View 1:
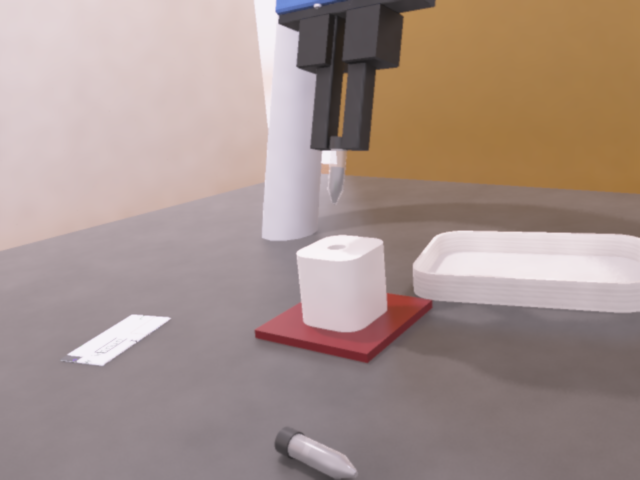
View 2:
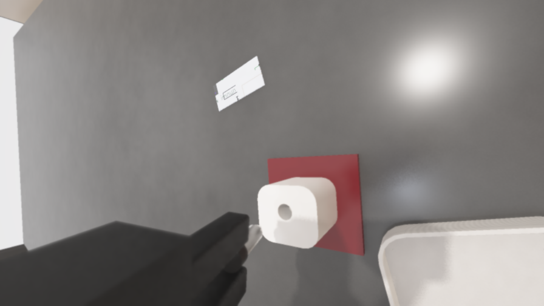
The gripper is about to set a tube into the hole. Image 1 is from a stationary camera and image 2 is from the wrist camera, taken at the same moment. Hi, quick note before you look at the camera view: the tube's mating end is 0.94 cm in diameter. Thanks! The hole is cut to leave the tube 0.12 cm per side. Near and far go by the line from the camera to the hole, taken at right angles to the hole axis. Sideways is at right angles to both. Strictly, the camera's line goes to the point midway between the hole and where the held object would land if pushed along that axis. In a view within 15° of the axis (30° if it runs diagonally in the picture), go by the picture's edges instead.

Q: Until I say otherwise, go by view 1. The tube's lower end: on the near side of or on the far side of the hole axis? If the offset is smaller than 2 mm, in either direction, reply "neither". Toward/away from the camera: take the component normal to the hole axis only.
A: near side
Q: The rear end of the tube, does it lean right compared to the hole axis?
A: yes
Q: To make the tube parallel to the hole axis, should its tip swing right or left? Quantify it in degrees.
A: 10 deg right
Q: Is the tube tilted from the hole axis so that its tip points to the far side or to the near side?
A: near side
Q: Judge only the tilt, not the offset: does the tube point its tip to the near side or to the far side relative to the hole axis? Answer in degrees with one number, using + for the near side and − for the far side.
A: +13
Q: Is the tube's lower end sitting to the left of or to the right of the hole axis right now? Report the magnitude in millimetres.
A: 0.6 mm right
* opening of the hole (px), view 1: (336,247)
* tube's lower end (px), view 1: (334,204)
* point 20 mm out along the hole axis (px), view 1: (334,215)
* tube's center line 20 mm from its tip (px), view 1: (337,170)
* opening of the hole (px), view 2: (284,212)
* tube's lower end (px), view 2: (259,227)
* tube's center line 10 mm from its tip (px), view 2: (253,233)
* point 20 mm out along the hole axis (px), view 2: (269,220)
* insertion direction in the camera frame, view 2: [0.55, -0.04, 0.83]
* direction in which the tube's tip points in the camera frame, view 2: [0.29, -0.04, 0.96]
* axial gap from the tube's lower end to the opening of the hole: 27.3 mm
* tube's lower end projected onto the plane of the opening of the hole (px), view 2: (282,214)
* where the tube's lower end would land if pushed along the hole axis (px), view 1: (337,248)
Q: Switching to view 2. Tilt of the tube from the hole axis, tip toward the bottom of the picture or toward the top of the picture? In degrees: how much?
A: 9 deg up
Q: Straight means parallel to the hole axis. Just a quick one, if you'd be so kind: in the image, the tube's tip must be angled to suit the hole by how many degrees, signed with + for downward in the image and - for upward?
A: +9°
